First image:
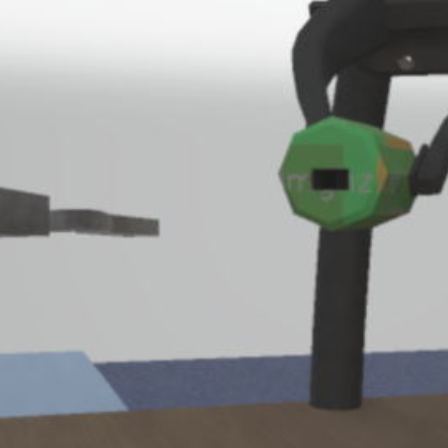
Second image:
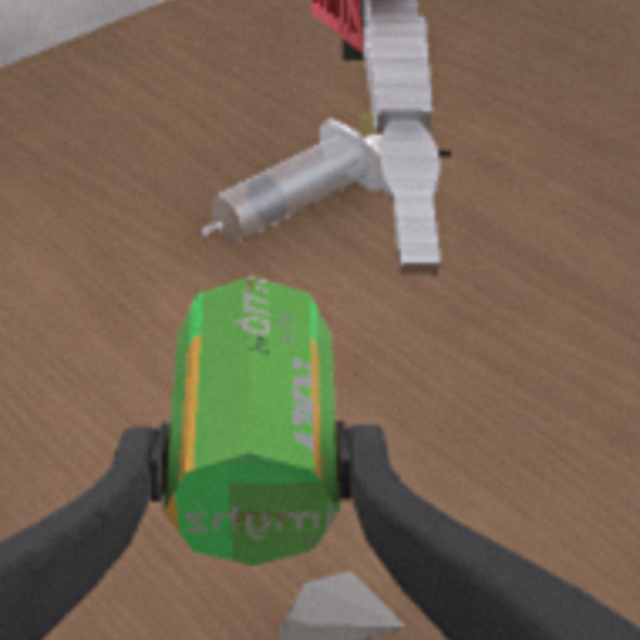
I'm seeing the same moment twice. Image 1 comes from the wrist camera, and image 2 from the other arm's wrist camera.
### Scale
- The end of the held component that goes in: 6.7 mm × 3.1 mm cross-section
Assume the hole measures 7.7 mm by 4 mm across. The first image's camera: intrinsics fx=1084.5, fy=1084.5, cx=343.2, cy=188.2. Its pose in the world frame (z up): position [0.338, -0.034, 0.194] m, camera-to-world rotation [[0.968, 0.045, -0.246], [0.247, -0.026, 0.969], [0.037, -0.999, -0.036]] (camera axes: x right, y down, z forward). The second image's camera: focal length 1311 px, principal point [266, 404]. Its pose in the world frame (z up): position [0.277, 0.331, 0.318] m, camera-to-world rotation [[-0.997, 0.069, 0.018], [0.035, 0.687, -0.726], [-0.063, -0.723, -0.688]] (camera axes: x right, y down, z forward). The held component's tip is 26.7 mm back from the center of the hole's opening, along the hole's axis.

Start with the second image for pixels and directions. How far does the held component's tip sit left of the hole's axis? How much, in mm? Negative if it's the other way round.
-27.4
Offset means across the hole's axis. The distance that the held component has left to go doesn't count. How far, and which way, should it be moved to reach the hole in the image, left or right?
27.4 mm left
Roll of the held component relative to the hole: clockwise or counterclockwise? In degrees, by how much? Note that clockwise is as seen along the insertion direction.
counterclockwise, 2.4 degrees
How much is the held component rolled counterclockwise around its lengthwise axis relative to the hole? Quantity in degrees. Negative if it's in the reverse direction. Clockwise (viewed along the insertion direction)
2.4
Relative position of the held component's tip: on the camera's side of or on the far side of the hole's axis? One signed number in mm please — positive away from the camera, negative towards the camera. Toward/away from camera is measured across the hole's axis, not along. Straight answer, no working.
11.4
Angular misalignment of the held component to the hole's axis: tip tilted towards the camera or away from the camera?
away
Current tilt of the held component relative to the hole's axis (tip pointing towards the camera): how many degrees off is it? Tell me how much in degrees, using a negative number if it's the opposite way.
-3.8
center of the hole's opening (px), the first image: [330, 179]
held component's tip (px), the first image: [143, 228]
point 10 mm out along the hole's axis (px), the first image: [314, 178]
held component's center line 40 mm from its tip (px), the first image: [21, 217]
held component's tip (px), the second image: [419, 268]
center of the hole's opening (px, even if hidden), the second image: [253, 334]
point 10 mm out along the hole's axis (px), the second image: [254, 291]
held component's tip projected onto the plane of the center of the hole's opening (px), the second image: [433, 377]
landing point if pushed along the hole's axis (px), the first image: [202, 225]
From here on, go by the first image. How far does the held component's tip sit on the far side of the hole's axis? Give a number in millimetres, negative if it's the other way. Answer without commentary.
28.1
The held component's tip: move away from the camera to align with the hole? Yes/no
no
